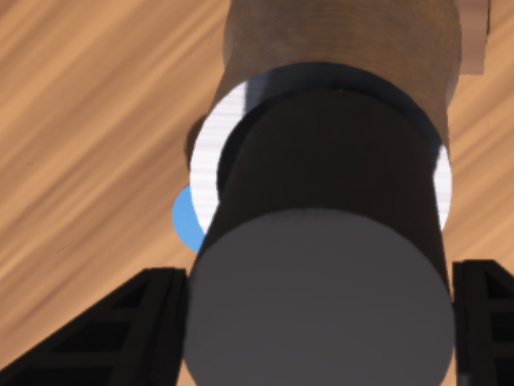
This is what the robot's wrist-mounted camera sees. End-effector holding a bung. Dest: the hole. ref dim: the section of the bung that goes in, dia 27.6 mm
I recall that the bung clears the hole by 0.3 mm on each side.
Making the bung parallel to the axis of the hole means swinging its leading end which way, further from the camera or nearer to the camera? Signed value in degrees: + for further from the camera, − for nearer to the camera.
0
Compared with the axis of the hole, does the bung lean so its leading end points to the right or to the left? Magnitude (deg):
0°
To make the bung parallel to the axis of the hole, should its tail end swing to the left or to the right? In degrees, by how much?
0°
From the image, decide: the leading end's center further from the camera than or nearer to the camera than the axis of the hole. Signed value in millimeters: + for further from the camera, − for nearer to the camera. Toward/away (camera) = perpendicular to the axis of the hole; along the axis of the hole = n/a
-2.3
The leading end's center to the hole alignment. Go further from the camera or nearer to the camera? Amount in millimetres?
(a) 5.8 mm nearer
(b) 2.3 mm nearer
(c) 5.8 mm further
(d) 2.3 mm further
d
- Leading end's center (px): (334, 184)
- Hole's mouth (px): (320, 187)
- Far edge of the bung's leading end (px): (321, 270)
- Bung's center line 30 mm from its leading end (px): (321, 294)
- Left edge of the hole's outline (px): (216, 171)
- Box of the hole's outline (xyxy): [216, 87, 425, 280]
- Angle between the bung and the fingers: 7°
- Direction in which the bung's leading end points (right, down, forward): [0.00, -0.48, 0.88]
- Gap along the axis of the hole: 3.3 mm
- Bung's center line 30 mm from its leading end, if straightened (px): (319, 292)
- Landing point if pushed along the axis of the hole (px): (335, 174)
